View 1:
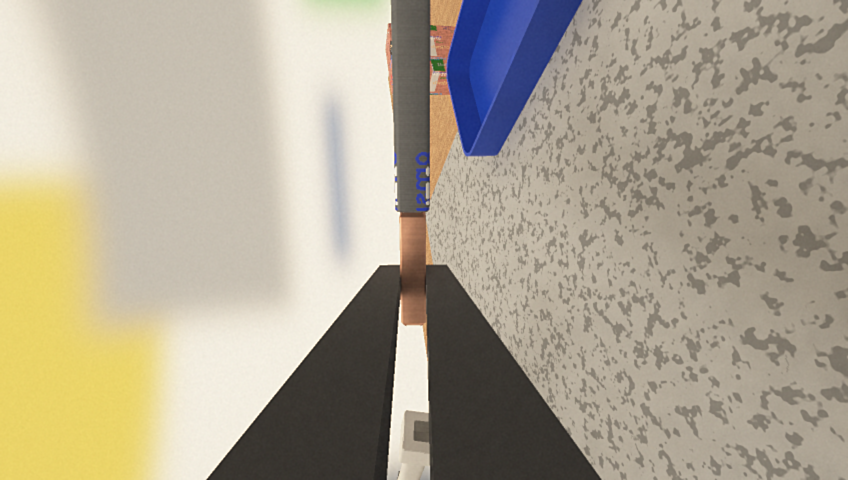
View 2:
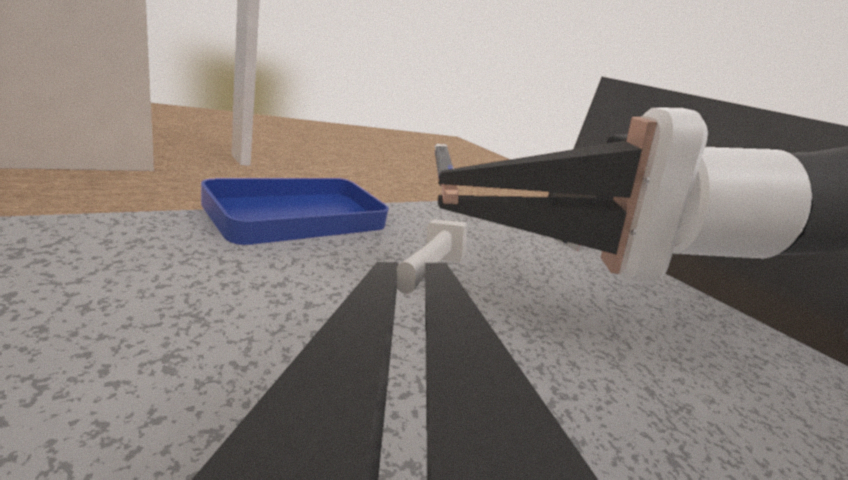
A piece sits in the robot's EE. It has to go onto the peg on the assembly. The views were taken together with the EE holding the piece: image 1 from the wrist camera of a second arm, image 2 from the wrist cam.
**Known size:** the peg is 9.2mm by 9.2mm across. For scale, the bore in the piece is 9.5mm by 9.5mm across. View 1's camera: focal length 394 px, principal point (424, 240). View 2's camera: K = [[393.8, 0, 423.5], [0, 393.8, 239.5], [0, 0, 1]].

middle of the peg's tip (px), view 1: (413, 322)
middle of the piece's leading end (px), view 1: (424, 431)
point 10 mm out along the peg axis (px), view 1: (413, 345)
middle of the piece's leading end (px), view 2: (448, 238)
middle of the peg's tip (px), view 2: (451, 197)
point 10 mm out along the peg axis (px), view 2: (452, 202)
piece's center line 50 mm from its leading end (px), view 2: (420, 264)
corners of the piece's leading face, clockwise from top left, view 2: (432, 219), (467, 222), (465, 257), (431, 253)
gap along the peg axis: 55.2 mm
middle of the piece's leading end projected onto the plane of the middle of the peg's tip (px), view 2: (443, 203)
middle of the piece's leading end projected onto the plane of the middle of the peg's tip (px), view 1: (424, 316)
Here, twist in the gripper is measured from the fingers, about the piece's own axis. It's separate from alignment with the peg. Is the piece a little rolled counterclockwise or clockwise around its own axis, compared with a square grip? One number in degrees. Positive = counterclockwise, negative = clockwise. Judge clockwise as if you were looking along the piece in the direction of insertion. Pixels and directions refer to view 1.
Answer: -2
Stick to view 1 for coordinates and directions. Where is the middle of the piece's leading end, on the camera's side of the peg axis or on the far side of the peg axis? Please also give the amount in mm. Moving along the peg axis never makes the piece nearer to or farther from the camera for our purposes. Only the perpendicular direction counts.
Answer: far side, 4.8 mm
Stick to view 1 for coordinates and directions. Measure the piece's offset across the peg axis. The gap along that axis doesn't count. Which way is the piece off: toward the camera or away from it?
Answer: Away from the camera, 4.8 mm.
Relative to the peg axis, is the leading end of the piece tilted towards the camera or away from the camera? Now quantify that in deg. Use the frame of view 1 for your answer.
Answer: towards, 17°
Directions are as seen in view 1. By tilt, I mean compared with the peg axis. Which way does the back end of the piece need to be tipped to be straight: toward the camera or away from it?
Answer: The back end needs to be tipped toward the camera.
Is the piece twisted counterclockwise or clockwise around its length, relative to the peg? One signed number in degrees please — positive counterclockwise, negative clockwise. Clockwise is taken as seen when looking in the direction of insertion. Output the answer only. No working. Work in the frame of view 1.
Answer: 0
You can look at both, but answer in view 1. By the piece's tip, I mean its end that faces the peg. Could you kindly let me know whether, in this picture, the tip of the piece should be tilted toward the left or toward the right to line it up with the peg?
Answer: The tip should be tilted toward the left.
